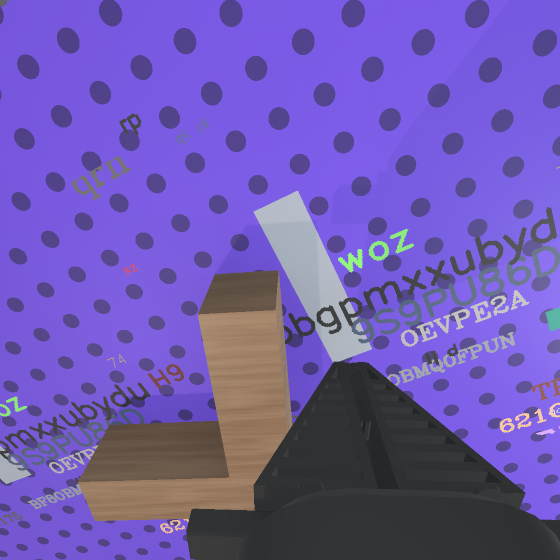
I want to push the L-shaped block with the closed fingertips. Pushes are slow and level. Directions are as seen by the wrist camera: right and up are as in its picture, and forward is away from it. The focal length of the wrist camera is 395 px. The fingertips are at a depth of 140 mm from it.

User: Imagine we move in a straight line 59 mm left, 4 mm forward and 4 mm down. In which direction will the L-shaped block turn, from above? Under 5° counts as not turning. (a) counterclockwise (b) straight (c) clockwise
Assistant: a
